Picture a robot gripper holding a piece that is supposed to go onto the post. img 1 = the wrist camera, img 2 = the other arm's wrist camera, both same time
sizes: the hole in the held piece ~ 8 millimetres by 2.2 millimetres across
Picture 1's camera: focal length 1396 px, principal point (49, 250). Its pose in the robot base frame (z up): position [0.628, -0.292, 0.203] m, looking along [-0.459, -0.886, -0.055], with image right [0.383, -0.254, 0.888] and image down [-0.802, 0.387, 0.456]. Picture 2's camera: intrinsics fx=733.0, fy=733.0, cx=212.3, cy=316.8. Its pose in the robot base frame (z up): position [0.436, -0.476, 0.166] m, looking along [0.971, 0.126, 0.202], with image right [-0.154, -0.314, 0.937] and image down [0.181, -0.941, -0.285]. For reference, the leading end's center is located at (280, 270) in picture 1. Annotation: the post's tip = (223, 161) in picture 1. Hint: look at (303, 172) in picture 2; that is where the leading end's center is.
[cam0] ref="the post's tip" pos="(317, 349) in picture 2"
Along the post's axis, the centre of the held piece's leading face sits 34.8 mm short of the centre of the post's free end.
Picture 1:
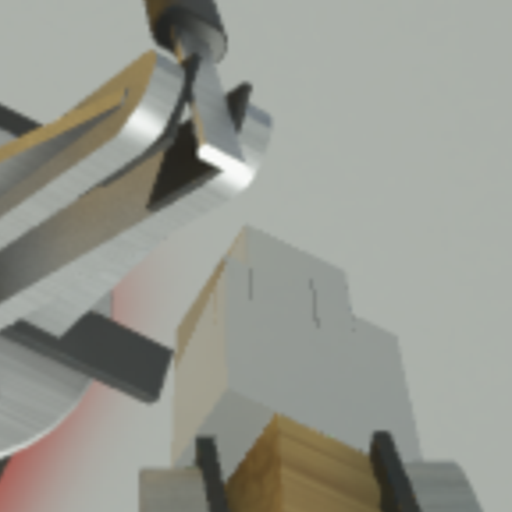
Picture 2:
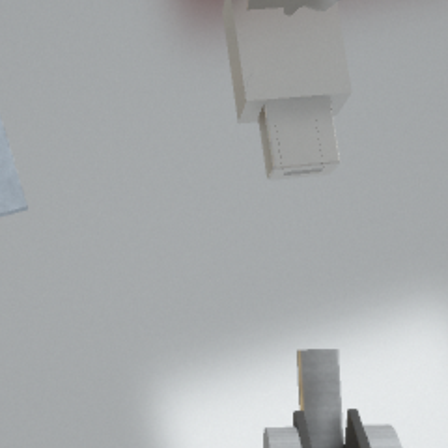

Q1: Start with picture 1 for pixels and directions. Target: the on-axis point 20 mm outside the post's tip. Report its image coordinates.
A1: (243, 233)
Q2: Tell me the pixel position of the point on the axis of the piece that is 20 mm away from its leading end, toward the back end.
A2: (288, 370)
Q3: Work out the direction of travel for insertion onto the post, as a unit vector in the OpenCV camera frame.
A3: [-0.02, -0.50, 0.86]
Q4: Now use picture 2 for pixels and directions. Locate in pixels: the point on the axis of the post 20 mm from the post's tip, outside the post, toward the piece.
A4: (311, 240)
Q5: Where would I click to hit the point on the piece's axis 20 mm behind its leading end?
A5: (288, 73)
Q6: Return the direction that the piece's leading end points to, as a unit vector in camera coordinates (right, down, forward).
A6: [0.13, 0.98, -0.13]
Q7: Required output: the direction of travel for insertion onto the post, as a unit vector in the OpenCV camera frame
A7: [0.03, 0.98, -0.18]
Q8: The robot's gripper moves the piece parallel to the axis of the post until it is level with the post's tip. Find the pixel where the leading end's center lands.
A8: (312, 352)
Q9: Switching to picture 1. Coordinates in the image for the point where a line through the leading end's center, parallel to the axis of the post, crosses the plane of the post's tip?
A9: (239, 138)
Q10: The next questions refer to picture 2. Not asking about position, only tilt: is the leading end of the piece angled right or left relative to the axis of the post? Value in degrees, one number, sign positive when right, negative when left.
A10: 5.5
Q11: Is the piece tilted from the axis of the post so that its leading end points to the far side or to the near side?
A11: Far side
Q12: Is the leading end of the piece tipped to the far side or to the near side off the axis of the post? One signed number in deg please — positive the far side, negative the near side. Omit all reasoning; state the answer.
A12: 3.8
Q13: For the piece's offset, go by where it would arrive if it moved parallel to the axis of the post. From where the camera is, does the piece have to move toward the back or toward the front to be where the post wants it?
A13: front
